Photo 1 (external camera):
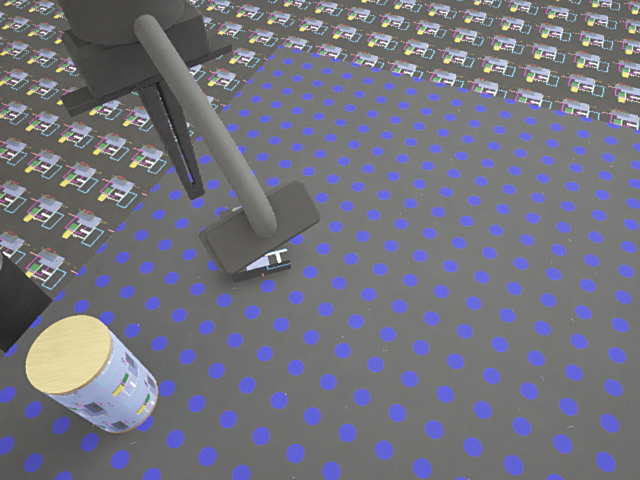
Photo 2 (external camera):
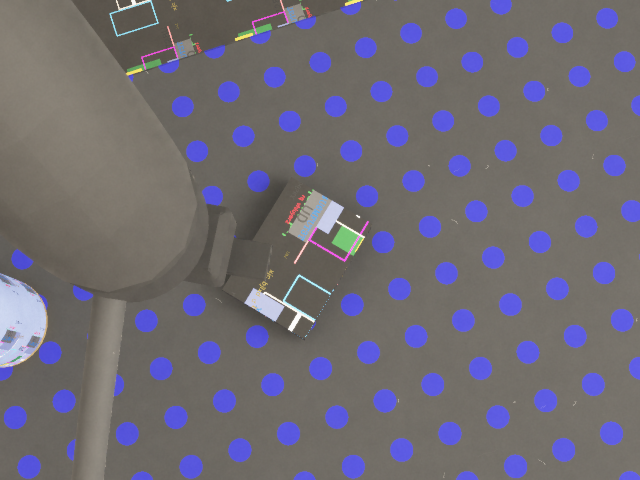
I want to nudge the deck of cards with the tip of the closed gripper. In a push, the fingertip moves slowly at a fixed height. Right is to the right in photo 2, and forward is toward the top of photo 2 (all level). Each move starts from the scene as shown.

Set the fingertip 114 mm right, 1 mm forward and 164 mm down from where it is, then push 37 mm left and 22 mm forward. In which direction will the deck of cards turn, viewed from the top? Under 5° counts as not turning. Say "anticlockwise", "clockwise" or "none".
none

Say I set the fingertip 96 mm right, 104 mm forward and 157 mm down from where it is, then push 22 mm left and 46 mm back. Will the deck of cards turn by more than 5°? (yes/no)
no

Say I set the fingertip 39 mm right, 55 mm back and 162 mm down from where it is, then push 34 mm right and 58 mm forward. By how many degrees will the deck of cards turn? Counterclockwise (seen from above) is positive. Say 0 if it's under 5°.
19

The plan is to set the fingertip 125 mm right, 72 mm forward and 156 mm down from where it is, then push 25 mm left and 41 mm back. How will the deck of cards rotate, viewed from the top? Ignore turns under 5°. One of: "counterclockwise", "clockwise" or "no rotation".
clockwise

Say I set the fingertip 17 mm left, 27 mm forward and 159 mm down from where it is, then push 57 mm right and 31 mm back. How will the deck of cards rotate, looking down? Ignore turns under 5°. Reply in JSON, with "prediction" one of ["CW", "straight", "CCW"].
{"prediction": "CCW"}

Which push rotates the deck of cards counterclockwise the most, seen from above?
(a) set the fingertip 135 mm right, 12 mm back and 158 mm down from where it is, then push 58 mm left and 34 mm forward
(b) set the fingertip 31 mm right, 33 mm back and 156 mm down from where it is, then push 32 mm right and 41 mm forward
(b)

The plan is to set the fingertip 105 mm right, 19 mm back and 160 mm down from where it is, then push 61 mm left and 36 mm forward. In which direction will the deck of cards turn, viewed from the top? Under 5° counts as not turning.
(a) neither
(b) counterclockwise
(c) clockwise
c

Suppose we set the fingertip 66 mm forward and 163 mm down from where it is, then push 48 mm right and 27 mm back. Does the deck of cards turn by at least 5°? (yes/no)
no

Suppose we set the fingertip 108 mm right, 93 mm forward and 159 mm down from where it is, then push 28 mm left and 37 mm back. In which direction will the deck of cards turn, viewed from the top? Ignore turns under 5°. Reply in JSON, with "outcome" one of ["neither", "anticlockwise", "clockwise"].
{"outcome": "neither"}

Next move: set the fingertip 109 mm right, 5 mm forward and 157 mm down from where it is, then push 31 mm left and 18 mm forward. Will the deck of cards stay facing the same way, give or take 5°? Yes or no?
Yes

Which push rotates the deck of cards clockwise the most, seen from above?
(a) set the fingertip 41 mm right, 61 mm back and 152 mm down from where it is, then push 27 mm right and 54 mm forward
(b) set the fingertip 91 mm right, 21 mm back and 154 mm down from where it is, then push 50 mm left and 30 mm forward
(b)

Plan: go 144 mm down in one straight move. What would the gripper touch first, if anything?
Nothing

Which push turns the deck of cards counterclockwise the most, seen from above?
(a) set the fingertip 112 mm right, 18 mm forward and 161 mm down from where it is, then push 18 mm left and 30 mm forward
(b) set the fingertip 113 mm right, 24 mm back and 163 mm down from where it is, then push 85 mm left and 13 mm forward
(a)
